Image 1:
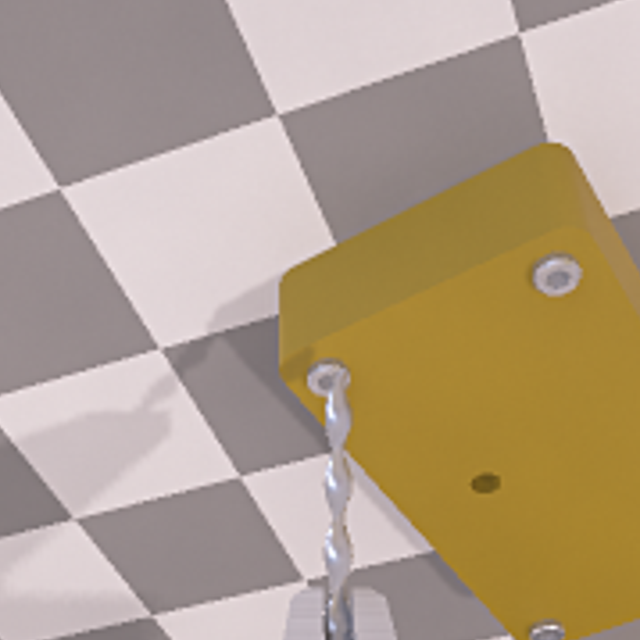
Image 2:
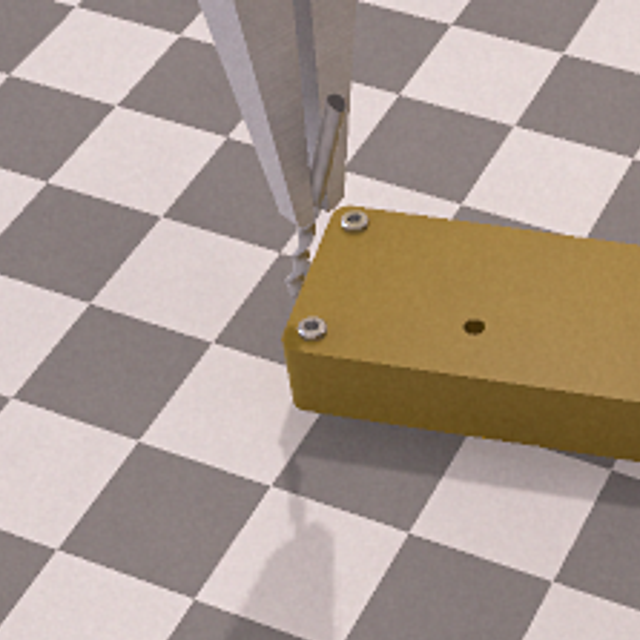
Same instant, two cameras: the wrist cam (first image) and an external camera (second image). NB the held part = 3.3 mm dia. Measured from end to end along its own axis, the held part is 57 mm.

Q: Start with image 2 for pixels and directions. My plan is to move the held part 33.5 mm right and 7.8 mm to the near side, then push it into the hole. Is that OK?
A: Not yet. Tilt the held part's tail end 13° left and 18° to the far side, pivoting on its leading end. Then make that move, and guide it straight in.
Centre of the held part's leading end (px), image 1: (338, 374)
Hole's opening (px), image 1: (486, 483)
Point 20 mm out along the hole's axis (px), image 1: (501, 601)
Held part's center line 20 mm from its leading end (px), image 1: (338, 535)
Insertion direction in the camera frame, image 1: [0.00, -0.76, 0.65]
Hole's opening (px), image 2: (474, 327)
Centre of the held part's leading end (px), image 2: (292, 290)
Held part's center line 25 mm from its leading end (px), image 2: (309, 216)
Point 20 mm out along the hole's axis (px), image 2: (470, 244)
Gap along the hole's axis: 6.1 mm
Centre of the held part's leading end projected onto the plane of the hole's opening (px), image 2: (296, 314)
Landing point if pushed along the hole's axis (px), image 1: (337, 339)
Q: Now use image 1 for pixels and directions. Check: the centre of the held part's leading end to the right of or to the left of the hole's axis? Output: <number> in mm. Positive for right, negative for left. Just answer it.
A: -17.4
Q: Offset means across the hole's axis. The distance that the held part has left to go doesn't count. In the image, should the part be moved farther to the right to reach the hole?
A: Yes
